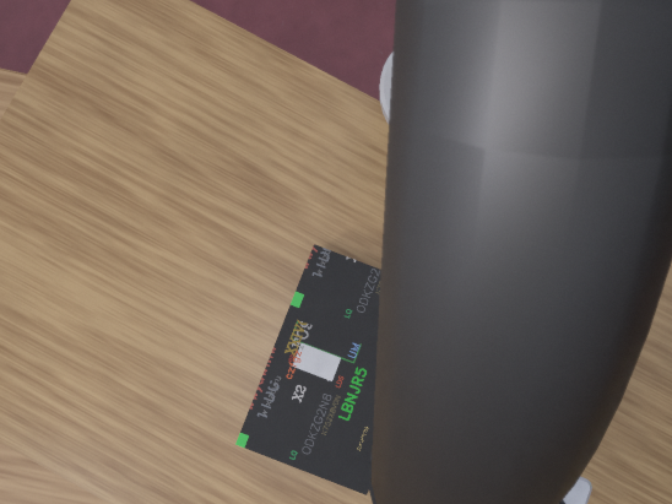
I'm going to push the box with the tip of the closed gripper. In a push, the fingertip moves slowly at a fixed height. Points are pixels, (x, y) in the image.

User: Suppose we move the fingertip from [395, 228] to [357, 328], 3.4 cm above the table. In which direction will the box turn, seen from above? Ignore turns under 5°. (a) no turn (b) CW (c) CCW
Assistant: a
